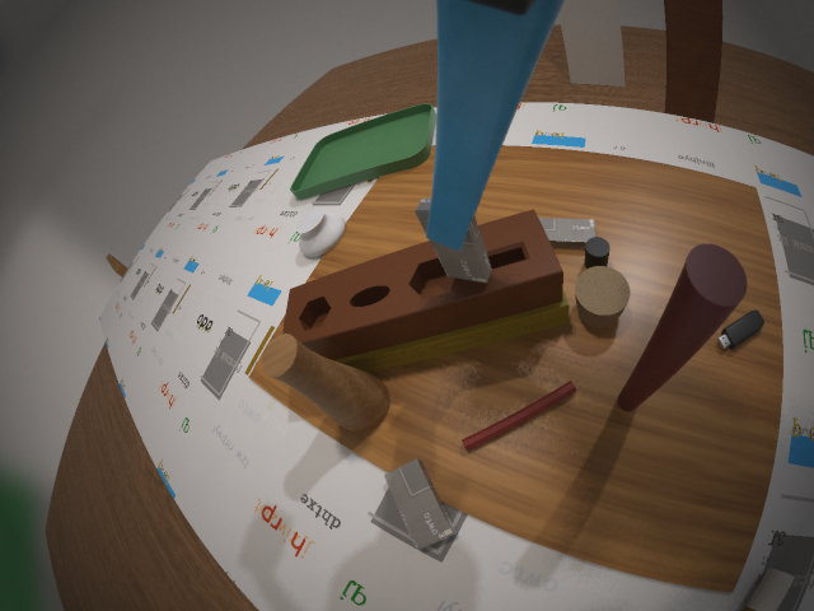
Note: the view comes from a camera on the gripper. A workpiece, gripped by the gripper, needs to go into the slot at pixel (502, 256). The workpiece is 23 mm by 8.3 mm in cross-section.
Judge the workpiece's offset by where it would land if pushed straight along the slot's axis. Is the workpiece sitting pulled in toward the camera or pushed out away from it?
Pulled in toward the camera, 7 mm.
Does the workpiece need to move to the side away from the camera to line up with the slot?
Yes
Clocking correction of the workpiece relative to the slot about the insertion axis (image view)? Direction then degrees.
CCW 30 deg
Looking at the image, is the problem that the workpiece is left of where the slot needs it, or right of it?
It's left of it.
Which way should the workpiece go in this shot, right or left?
It should go right.
